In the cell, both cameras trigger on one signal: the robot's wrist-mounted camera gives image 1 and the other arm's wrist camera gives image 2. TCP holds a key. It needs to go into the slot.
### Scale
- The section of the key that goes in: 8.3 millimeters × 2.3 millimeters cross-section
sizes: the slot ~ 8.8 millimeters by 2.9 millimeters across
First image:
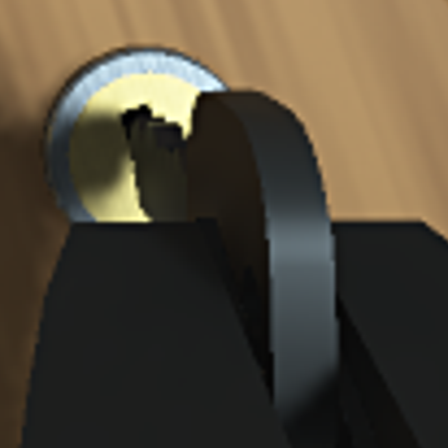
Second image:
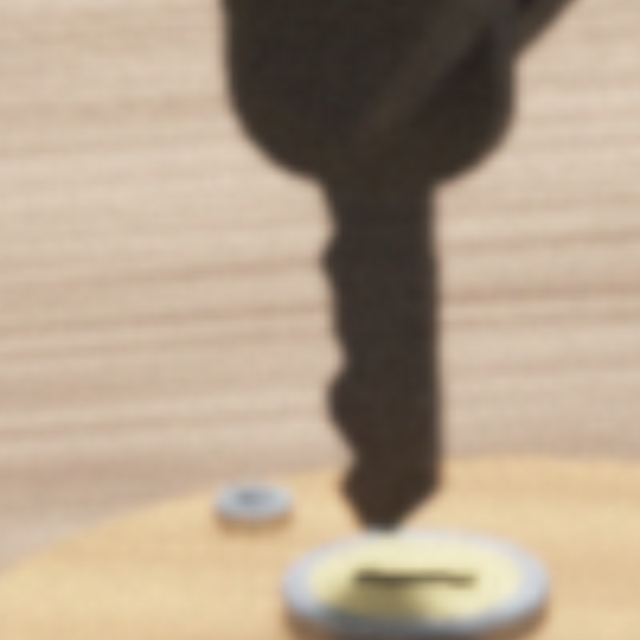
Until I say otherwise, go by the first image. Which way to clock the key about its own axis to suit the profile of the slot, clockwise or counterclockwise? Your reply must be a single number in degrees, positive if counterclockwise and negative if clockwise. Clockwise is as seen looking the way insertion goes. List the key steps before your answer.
Across its tip, its midline runs from (131, 145) to (158, 145)
Matched to the slot, that would run from (132, 150) to (157, 141)
So it's rolled about 18° clockwise
So: 18
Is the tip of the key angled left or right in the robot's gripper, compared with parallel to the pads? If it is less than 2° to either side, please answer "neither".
neither
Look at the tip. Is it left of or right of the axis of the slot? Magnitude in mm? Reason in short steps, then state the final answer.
Tip at (144, 145), slot at (150, 156)
Gap along the axis ≈ 3.6 mm
Pushed straight in, it lands at (137, 136)
Its miss has a component of 13.0 px left
Scale that way ≈ 11.49 px/mm
Offset = 13.0 / 11.49 = 1.1 mm
So: 1.1 mm left
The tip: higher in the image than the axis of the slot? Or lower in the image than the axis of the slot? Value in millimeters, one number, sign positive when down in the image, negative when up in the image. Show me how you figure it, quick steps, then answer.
Tip at (144, 145), slot at (150, 156)
Gap along the axis ≈ 3.6 mm
Pushed straight in, it lands at (137, 136)
Its miss has a component of 19.7 px up in the image
Scale that way ≈ 11.79 px/mm
Offset = 19.7 / 11.79 = 1.7 mm
So: -1.7
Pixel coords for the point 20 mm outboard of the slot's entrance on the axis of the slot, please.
(204, 219)
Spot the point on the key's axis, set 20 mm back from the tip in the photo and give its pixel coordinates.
(199, 209)
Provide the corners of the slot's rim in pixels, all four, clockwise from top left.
(117, 112), (148, 101), (182, 200), (151, 211)
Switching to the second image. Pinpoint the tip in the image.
(383, 529)
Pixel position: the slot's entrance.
(414, 578)
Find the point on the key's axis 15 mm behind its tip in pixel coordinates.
(376, 314)
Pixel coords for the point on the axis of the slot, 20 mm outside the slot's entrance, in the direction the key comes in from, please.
(407, 292)
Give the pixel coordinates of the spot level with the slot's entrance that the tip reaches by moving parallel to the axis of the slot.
(385, 579)
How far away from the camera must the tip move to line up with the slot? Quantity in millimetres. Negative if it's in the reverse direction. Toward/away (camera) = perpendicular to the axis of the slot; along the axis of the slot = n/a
0.2
